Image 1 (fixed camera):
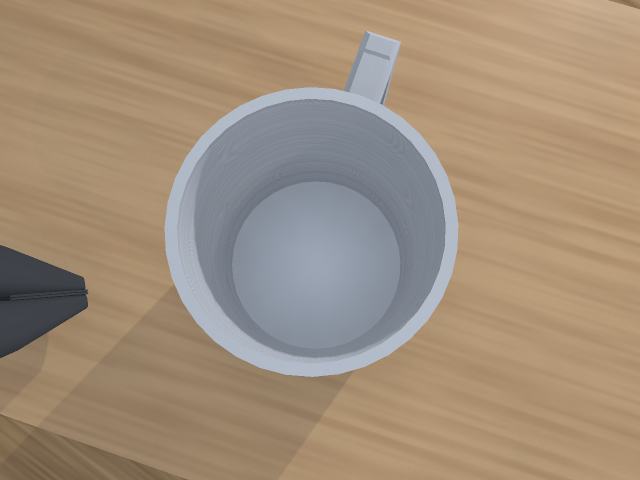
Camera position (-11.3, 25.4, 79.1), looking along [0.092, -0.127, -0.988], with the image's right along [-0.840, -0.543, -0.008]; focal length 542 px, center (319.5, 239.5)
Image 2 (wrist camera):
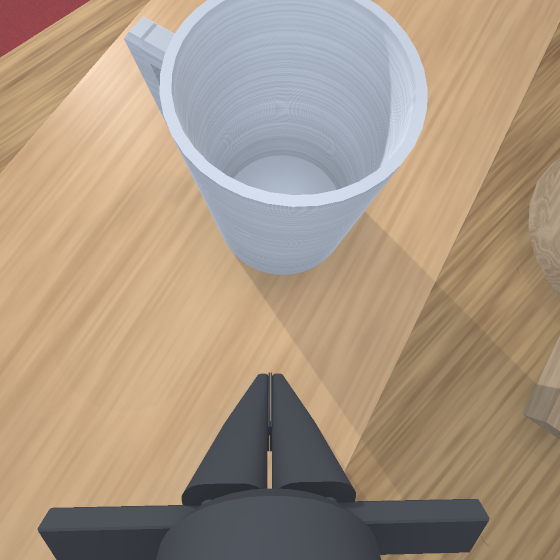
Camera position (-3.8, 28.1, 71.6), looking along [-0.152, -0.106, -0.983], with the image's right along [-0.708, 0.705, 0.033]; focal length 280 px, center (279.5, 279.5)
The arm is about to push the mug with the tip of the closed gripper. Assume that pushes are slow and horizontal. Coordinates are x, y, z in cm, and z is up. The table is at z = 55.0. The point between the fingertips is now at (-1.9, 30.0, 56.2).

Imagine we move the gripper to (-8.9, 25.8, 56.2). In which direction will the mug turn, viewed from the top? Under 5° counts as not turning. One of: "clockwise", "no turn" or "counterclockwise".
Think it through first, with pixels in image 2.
The push goes from (270, 384) to (305, 240).
In image 2, it goes mostly up.
The center of mass is at (275, 171). Projected to the push's height, it's at (274, 198).
The push's line passes right of the center of mass.
Pushing up, right of the center of mass, turns it counterclockwise.
Answer: counterclockwise

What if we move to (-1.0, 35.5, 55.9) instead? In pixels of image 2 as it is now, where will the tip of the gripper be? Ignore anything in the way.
(333, 475)

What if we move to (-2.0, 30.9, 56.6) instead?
(284, 396)

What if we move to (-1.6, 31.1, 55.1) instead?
(279, 398)

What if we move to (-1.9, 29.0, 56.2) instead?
(256, 369)

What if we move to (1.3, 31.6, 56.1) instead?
(247, 453)
